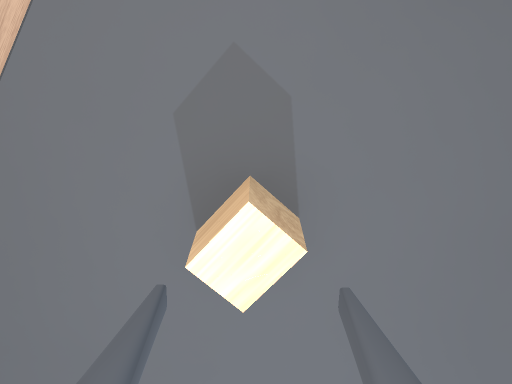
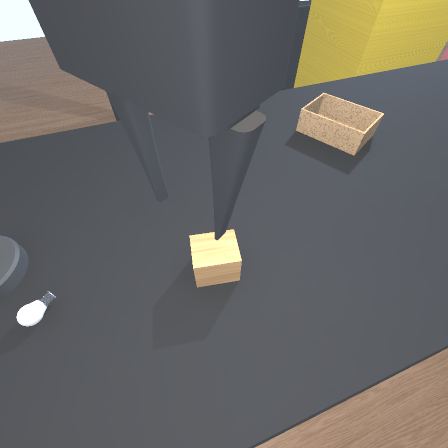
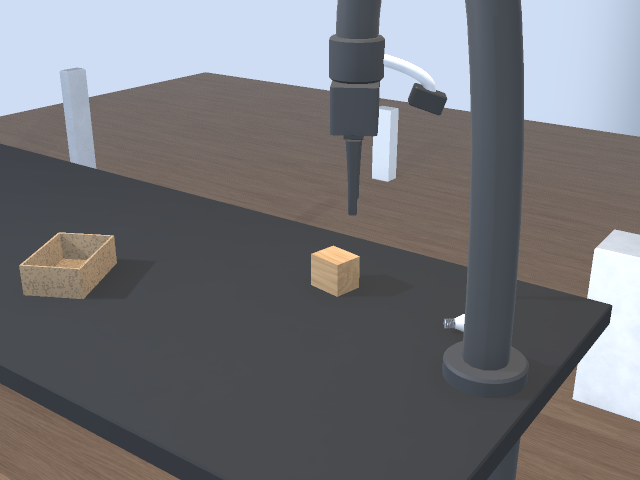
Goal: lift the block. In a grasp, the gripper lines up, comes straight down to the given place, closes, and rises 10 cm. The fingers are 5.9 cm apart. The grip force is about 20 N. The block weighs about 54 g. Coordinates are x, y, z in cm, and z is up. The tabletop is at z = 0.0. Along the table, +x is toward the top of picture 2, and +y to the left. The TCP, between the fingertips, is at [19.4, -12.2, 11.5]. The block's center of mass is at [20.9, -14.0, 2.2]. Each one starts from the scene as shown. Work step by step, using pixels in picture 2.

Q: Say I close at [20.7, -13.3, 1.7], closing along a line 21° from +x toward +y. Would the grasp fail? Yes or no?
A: Open fingertips: [201, 242] and [219, 285]
Their height above the table: 1.7 cm
Way in: clear.
The fingers overlap it by 2.7 cm from their tips.
Width at the pads: 4.2 cm
Once gripped, the pads press on it about 10° from head-on.
Weight: about 54 g
Center of mass: [215, 258], 0.7 cm horizontally from the middle of where it's gripped
The pads can hold that.
Answer: No

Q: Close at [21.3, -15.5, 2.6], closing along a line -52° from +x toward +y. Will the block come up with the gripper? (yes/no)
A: Open fingertips: [207, 268] and [248, 240]
Their height above the table: 2.6 cm
Way in: a finger hits the block at [204, 257].
Answer: no

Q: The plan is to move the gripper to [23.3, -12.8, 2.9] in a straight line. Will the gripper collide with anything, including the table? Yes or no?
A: Path of the gripper's tip: [190, 216] to [206, 238]
Height above the table: 11.5 cm to 2.9 cm
After 7.7 cm, a finger hits the block at [222, 251].
Answer: Yes

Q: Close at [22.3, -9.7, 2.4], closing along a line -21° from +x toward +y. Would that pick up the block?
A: Open fingertips: [166, 269] and [190, 228]
Their height above the table: 2.4 cm
Way in: clear.
Between the pads: nothing. They close 0.8 cm to the side of it.
Answer: No.

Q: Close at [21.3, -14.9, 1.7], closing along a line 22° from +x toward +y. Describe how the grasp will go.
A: Open fingertips: [214, 239] and [234, 280]
Their height above the table: 1.7 cm
Way in: clear.
The fingers overlap it by 2.8 cm from their tips.
Width at the pads: 4.2 cm
Once gripped, the pads press on it about 10° from head-on.
Weight: about 54 g
Center of mass: [215, 258], 1.0 cm horizontally from the middle of where it's gripped
The pads can hold that.
Answer: It's held firmly, and lifts cleanly.

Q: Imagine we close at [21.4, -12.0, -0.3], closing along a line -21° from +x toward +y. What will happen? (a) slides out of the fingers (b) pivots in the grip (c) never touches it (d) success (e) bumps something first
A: Open fingertips: [189, 287] and [209, 247]
Their height above the table: -0.3 cm
Way in: a finger hits the table at [212, 245].
Answer: e
